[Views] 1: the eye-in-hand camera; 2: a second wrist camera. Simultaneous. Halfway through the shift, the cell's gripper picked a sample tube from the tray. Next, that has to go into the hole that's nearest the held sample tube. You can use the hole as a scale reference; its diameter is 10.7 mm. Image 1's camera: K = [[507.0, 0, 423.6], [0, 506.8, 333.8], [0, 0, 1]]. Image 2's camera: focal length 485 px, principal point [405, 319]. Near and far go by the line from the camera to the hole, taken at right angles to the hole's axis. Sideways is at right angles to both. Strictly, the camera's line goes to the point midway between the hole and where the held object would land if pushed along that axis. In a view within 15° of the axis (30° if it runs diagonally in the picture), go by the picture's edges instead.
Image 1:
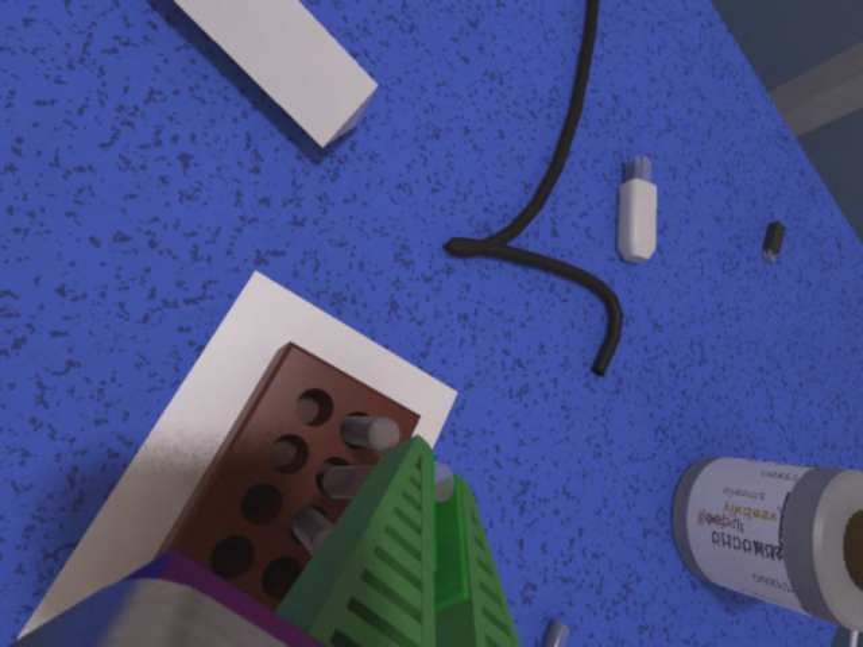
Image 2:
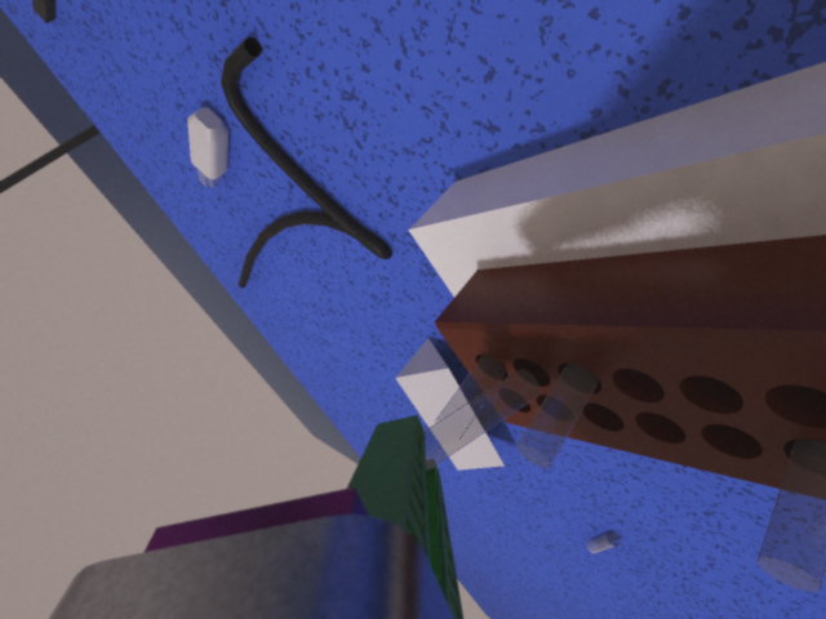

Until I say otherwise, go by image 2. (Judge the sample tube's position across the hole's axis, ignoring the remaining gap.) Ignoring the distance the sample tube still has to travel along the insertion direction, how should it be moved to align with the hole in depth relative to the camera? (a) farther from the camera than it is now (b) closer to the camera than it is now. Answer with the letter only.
a
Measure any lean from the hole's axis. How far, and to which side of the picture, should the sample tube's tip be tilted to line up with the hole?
20° to the left
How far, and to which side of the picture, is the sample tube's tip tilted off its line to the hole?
20° to the right
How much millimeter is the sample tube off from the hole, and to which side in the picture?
1.0 mm to the right
